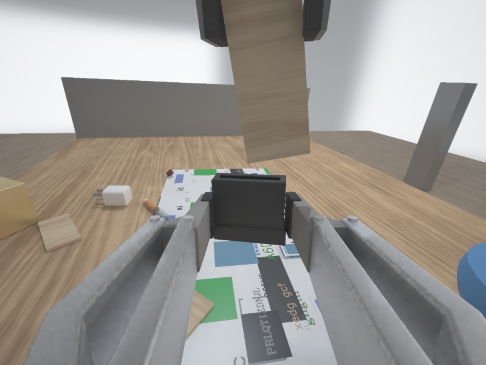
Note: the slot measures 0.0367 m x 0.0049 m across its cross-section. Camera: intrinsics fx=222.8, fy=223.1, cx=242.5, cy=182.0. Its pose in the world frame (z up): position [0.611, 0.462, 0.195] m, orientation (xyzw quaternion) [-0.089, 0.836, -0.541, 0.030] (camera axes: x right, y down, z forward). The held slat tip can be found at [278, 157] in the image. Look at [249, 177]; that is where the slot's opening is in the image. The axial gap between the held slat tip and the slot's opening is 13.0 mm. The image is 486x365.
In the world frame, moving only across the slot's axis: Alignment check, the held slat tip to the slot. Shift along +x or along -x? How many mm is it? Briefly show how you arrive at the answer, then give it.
Move right ≈ -16.9 mm, along [-0.99, -0.10, 0.08]
Move to the far side ≈ 2.8 mm, along [0.10, -1.00, -0.01]
x: -16.9 × -0.99 + 2.8 × 0.1 = 17.0 mm
So: +x, 17.0 mm

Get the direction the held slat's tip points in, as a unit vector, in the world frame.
[-0.21, 0.01, -0.98]

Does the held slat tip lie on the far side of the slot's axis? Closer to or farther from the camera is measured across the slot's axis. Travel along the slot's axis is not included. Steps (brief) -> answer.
Tip at [278, 157], slot at [249, 177]
Gap along the axis ≈ 13.0 mm
Pushed straight in, it lands at [277, 179]
Its miss has a component of 1.8 px to the near side
Scale that way ≈ 0.64 px/mm
Offset = 1.8 / 0.64 = 2.8 mm
So: no

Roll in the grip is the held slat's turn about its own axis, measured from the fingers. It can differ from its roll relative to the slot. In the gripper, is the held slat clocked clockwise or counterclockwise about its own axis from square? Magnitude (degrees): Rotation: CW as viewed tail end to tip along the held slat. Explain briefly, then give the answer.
Across its tip, its midline runs from [247, 162] to [309, 152]
Square in the fingers, that would run from [247, 161] to [310, 154]
So it's rolled about 11° counterclockwise
So: counterclockwise, 11°

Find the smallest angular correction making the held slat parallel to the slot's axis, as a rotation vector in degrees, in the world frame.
[0, -8, 0]

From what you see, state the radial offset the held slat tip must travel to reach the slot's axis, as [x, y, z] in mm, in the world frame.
[17.1, -1.1, -1.3]

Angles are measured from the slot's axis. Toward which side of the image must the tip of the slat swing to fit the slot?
Left

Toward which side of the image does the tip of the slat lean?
Right

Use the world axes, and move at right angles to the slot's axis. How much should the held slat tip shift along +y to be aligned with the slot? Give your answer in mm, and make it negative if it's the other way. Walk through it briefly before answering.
Move right ≈ -16.9 mm, along [-0.99, -0.10, 0.08]
Move to the far side ≈ 2.8 mm, along [0.10, -1.00, -0.01]
y: -16.9 × -0.1 + 2.8 × -1.0 = -1.1 mm
So: -1.1

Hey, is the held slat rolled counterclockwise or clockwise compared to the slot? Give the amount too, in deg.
counterclockwise, 11°

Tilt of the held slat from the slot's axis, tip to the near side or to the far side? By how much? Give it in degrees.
near side, 1°

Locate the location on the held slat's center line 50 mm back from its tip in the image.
[267, 58]

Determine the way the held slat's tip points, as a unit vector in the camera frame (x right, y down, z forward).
[0.16, 0.92, 0.37]
